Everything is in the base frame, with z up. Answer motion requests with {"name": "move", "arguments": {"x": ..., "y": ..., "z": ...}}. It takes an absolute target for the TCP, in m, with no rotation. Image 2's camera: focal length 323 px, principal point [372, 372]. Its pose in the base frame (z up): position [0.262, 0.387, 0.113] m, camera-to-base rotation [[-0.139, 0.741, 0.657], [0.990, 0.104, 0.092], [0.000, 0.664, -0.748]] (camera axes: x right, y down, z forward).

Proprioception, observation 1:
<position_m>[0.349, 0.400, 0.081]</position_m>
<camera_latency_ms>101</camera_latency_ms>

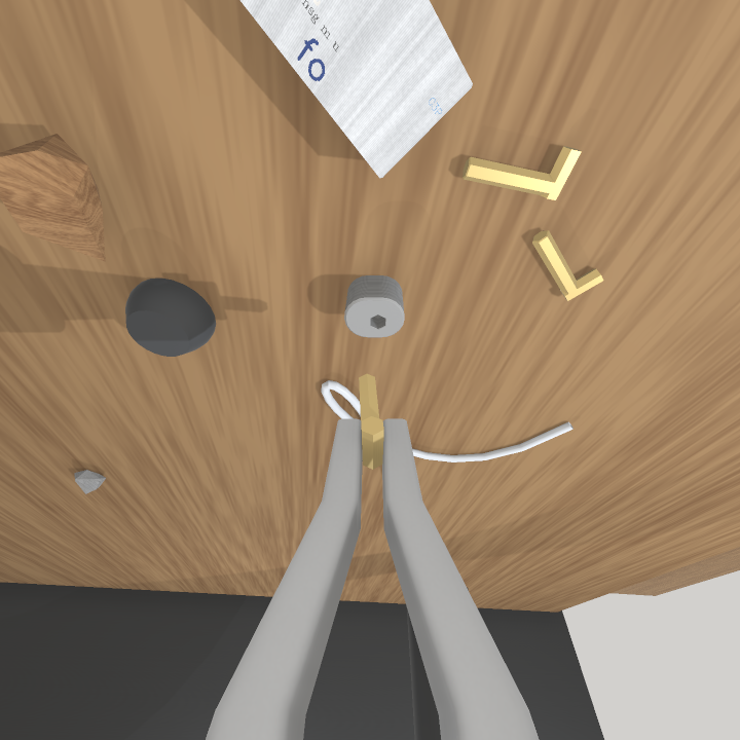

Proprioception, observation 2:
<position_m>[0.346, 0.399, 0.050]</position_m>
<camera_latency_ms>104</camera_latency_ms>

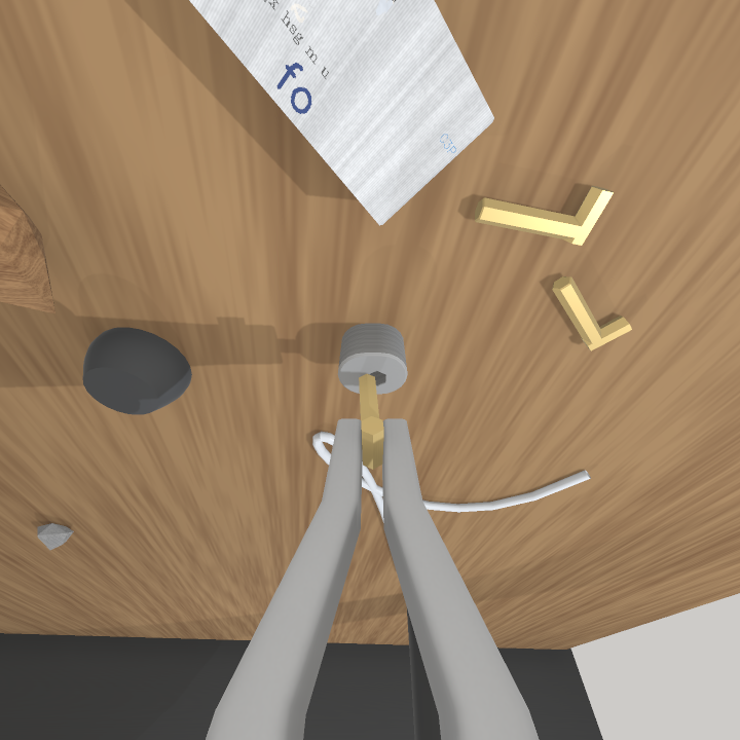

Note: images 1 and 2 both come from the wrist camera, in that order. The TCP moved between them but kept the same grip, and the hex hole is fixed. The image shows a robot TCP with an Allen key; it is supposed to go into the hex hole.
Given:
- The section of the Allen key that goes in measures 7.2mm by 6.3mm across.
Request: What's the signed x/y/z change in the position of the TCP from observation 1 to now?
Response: [-0.003, -0.001, -0.031]

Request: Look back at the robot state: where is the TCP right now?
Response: [0.346, 0.399, 0.050]

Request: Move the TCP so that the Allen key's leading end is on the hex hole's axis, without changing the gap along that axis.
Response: {"name": "move", "arguments": {"x": 0.345, "y": 0.403, "z": 0.050}}
